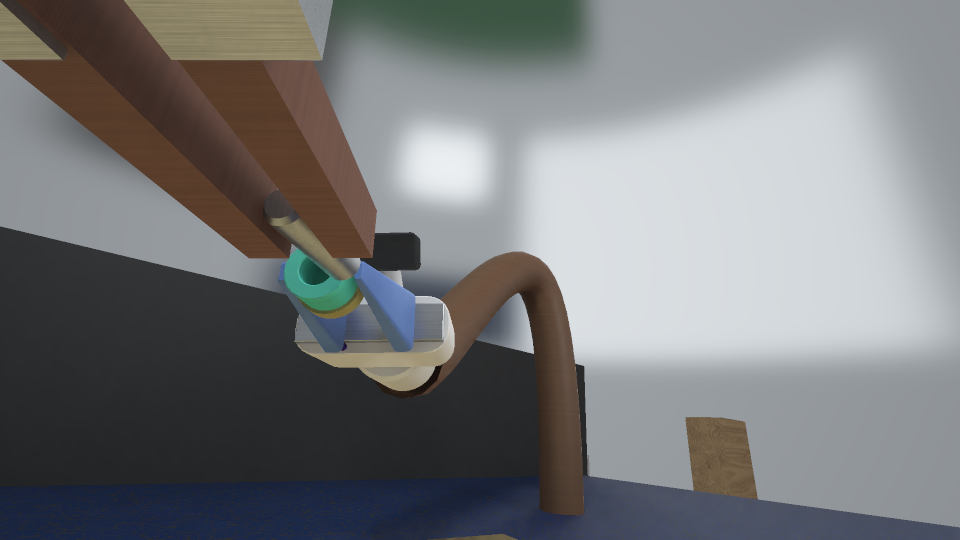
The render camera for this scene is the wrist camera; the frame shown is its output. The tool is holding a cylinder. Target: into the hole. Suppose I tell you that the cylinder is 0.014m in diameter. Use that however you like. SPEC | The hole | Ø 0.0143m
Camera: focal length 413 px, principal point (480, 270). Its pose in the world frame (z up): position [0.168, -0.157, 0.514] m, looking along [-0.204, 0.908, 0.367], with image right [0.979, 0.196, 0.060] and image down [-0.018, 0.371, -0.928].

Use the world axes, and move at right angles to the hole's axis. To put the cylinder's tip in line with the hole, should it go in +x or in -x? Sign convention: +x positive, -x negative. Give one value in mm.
-14.2

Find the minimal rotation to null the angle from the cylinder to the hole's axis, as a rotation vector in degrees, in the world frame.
[0, 0, 5]

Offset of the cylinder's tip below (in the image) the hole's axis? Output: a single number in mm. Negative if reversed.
1.3

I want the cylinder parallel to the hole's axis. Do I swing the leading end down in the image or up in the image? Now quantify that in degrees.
0°

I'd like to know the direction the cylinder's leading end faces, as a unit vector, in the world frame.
[-0.11, 0.99, -0.01]

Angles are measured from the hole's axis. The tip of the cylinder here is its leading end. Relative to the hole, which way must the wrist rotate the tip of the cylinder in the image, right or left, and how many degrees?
Left, 5 degrees

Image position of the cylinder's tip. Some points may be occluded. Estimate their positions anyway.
(345, 265)

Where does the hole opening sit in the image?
(315, 268)

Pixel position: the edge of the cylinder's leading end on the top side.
(346, 254)

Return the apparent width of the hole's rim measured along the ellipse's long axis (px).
36 px

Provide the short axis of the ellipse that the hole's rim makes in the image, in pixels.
30 px

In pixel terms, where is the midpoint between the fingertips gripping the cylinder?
(314, 234)

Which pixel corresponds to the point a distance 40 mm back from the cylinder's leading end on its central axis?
(295, 216)

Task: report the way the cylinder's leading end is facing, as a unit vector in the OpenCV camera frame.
[0.09, 0.38, 0.92]

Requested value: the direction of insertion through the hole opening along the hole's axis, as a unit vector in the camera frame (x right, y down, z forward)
[0.01, 0.38, 0.93]

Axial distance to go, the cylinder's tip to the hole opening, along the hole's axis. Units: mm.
5.9 mm

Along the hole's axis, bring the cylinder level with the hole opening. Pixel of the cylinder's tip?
(349, 271)
